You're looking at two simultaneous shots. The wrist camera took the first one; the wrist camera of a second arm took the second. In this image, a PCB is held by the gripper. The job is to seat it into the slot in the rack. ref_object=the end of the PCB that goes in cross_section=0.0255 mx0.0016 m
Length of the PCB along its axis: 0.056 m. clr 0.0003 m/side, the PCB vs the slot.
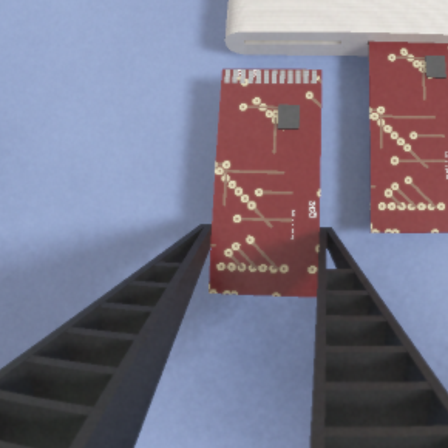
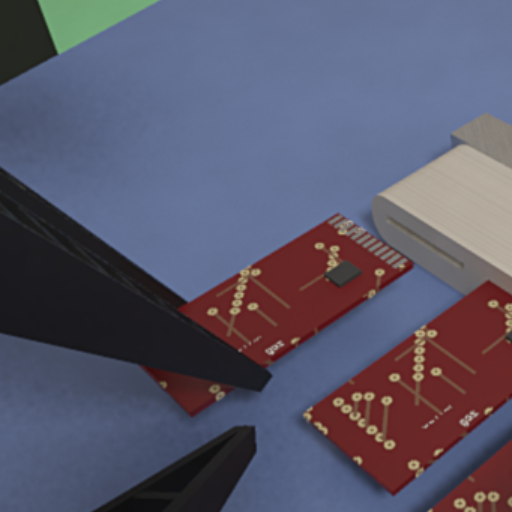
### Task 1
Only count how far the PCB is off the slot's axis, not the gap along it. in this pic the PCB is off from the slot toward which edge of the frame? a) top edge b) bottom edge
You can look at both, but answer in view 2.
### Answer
a
